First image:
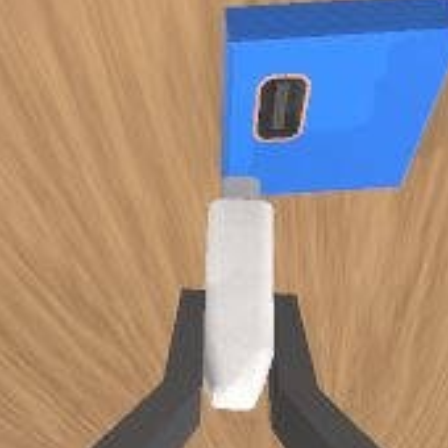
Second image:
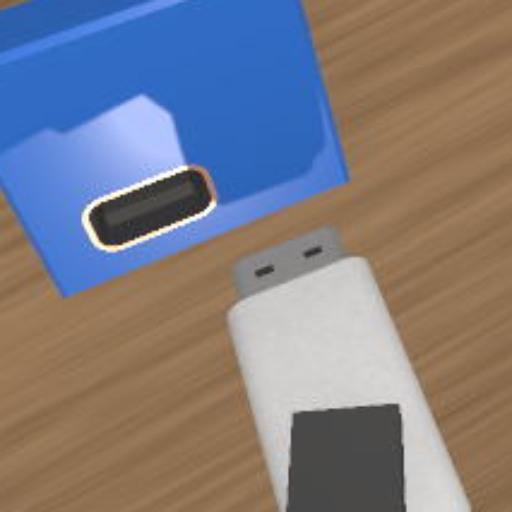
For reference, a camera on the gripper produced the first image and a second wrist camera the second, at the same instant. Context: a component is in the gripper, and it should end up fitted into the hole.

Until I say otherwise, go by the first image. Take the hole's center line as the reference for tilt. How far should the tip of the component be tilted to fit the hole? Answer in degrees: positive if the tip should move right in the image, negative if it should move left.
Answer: -6°

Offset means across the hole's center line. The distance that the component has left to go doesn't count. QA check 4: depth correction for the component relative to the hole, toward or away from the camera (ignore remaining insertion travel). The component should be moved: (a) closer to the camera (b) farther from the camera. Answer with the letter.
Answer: a

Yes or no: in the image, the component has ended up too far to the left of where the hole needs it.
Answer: Yes

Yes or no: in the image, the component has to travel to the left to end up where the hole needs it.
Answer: No
